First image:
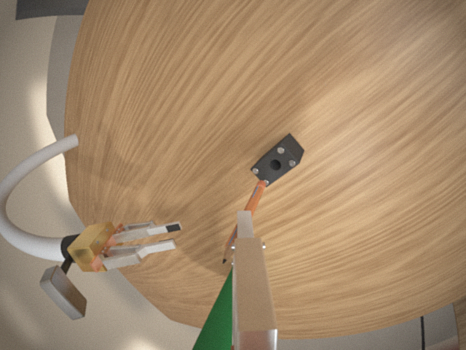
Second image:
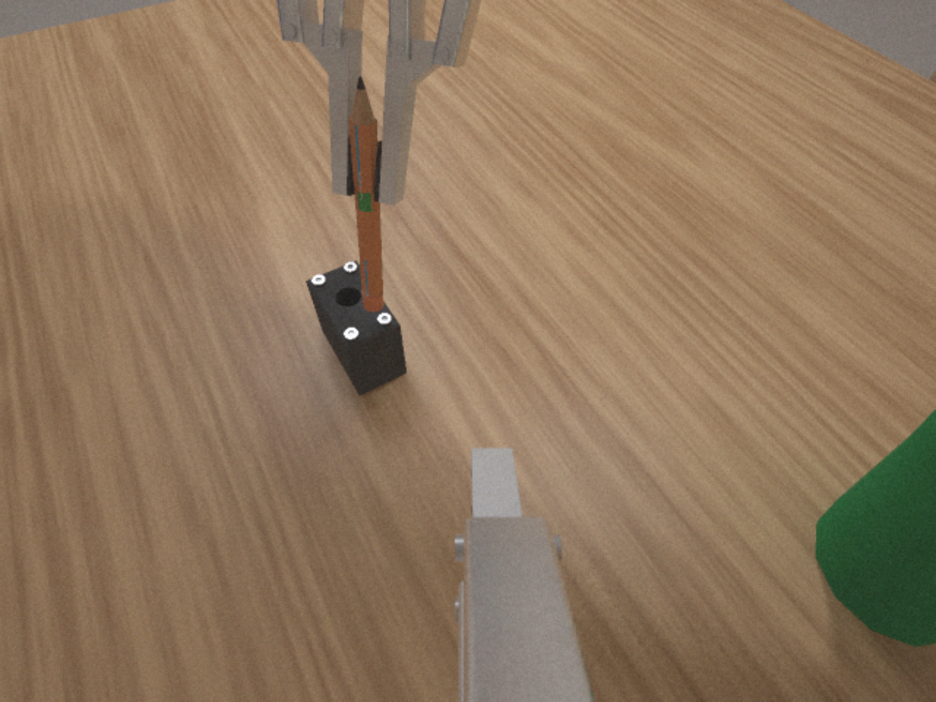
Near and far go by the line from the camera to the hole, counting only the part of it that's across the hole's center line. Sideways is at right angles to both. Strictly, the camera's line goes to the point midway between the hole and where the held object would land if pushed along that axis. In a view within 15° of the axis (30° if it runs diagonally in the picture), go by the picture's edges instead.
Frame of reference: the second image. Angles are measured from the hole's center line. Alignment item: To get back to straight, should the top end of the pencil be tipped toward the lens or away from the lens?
The top end should be tipped 3° toward the lens.

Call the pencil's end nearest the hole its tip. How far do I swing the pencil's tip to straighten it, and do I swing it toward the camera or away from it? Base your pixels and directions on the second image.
3°, away from the camera

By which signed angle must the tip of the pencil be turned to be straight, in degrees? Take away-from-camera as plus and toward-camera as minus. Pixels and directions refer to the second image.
+3°

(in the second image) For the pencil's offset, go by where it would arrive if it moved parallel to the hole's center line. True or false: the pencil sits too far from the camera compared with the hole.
False

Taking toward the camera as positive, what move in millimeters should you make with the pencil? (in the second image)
-18.9 mm

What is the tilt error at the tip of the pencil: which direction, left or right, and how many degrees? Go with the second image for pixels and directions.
Left, 5°

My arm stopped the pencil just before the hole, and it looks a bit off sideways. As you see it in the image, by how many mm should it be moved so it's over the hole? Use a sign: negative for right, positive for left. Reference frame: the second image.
+10.9 mm
